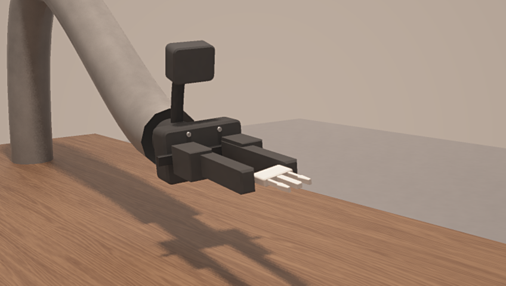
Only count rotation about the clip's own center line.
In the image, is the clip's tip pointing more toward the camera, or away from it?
toward

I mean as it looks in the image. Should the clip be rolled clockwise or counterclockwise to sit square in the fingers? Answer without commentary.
clockwise
